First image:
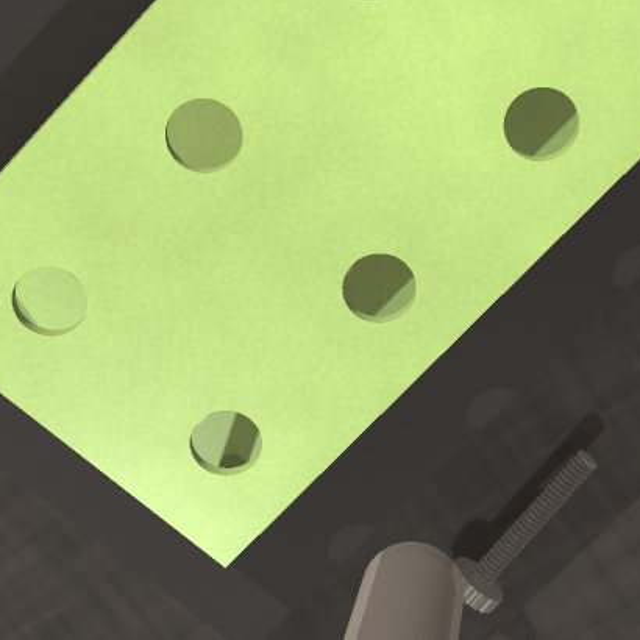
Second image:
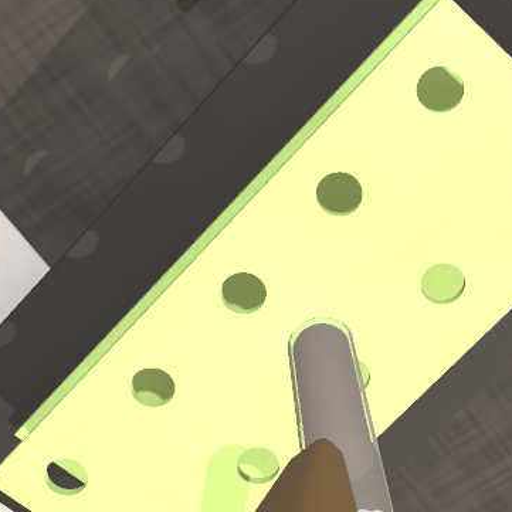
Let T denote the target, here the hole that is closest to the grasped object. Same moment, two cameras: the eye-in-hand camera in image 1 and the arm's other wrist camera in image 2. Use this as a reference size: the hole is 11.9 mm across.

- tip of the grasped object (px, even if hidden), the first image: [413, 587]
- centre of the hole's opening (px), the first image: [379, 288]
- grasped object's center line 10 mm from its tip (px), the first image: [404, 627]
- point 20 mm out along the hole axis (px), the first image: [381, 335]
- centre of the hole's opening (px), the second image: [339, 194]
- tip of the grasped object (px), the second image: [320, 341]
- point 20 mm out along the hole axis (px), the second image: [338, 221]
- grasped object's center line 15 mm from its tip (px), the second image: [330, 400]
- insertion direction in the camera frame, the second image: [-0.07, -0.29, 0.95]
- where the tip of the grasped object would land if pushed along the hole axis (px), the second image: [330, 184]
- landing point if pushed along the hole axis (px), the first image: [392, 303]
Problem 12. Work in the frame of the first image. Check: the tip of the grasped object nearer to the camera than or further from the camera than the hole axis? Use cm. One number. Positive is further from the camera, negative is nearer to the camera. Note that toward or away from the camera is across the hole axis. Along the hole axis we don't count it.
0.27
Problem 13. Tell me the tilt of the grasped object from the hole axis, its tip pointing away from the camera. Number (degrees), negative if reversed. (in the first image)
9
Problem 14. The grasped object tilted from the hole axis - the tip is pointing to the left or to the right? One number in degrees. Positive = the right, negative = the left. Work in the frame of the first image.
7
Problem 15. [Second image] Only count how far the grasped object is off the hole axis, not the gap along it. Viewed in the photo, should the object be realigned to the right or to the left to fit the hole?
Right
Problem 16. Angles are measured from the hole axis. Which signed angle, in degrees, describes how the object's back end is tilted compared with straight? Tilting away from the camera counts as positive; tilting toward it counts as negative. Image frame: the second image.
+8°
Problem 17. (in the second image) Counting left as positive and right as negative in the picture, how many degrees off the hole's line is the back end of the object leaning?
-8°
